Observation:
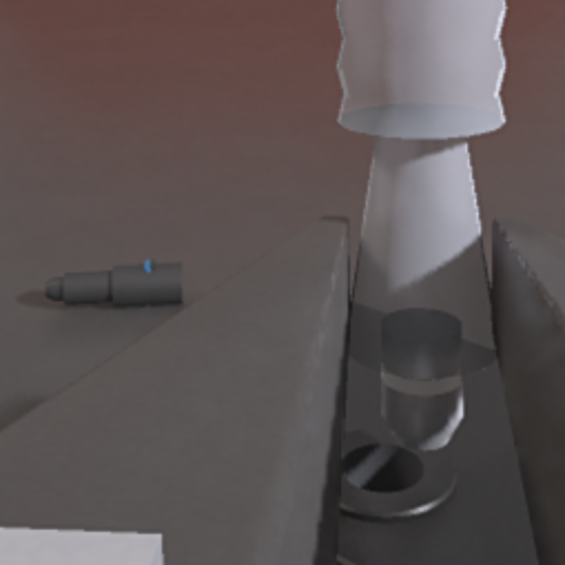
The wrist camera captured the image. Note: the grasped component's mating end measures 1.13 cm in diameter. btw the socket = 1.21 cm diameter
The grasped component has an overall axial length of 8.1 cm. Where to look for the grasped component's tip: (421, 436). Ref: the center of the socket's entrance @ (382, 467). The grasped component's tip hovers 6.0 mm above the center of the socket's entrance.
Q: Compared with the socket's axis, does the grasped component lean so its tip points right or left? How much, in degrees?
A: 0°

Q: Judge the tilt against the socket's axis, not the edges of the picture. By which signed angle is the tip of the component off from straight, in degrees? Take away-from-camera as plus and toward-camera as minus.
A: -4°

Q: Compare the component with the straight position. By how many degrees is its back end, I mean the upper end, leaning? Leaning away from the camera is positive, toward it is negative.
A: +4°
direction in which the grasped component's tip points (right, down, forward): [0.03, 0.99, 0.15]
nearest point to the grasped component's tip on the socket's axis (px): (382, 430)
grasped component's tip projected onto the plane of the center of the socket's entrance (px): (421, 473)
